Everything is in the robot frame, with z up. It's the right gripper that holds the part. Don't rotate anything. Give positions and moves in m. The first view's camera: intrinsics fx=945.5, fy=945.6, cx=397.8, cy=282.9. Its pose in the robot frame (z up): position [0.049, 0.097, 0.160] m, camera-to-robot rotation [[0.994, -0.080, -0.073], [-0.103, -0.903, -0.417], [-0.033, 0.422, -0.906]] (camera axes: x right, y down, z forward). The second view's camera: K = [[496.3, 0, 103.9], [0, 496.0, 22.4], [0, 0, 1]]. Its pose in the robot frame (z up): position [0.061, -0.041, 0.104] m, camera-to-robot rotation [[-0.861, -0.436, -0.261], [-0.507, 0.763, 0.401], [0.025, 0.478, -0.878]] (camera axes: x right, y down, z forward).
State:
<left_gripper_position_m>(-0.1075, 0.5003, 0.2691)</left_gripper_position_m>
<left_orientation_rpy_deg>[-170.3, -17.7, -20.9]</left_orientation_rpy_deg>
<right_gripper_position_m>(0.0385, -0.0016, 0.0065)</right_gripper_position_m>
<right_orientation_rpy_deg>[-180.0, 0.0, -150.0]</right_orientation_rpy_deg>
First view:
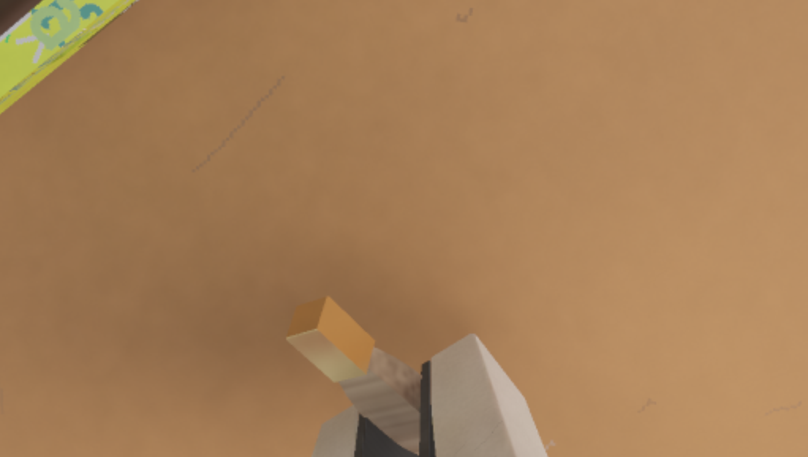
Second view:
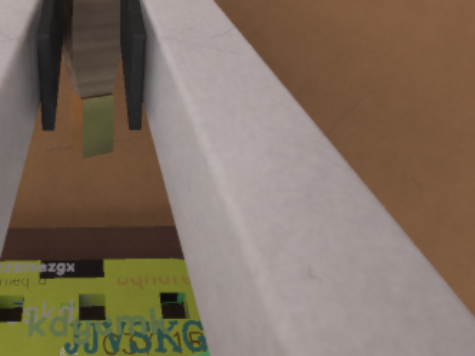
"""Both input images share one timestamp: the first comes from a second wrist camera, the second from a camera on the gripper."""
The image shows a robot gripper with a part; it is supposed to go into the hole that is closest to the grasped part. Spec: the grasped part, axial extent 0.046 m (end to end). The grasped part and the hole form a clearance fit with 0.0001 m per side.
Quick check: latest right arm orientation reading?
[-180.0, 0.0, -150.0]
